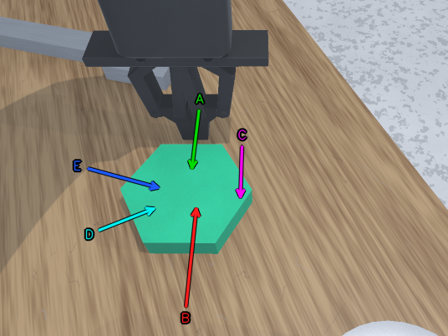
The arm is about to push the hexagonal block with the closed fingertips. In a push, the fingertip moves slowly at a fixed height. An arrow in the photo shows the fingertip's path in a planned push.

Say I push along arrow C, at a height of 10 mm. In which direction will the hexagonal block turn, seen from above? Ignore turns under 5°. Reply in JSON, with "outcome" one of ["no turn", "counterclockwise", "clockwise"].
{"outcome": "clockwise"}
